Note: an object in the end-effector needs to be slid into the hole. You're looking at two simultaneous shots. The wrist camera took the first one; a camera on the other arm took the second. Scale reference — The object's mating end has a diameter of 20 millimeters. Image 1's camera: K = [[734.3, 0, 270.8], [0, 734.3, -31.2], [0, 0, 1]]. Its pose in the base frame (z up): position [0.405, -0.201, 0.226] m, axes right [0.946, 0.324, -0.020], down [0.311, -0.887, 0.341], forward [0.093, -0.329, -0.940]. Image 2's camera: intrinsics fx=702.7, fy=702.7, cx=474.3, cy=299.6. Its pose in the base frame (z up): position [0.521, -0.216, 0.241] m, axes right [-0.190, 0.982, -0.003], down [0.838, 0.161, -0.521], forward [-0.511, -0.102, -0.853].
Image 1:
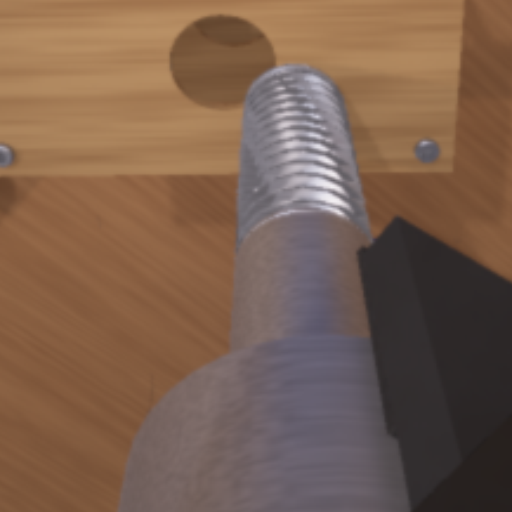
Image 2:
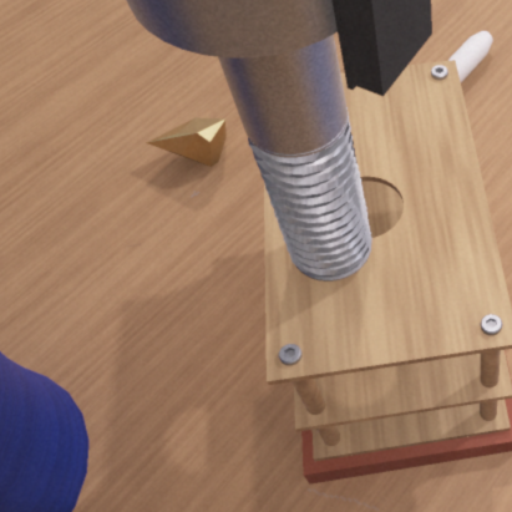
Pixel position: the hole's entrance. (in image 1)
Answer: (222, 63)
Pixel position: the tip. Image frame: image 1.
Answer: (293, 107)
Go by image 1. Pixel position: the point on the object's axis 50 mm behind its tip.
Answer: (307, 301)
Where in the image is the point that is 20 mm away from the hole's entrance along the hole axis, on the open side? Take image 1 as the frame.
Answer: (212, 119)
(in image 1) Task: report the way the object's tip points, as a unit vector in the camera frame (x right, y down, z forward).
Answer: [-0.01, -0.32, 0.95]
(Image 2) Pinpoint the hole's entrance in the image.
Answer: (363, 207)
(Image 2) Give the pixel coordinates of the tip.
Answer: (331, 248)
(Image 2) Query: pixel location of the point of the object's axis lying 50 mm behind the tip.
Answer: (289, 92)
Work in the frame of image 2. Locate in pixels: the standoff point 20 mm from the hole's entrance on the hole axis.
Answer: (351, 152)
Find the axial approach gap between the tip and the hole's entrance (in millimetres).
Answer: 2 mm
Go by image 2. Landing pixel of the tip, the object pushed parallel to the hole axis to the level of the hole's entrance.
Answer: (333, 254)
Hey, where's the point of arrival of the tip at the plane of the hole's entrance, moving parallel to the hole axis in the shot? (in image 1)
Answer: (293, 101)
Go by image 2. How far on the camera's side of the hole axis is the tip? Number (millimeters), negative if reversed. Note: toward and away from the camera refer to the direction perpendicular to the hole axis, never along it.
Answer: 12
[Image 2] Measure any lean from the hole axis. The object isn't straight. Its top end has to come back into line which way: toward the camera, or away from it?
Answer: away
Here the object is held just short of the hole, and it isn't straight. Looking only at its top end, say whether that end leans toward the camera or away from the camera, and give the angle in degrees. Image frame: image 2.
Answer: Toward the camera, 2°
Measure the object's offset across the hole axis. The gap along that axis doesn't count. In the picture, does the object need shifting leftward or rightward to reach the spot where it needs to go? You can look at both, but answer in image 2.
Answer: It needs shifting rightward.
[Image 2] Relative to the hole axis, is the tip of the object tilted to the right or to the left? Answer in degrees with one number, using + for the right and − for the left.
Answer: -1
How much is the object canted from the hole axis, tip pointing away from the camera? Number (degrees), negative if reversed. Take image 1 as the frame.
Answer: 1
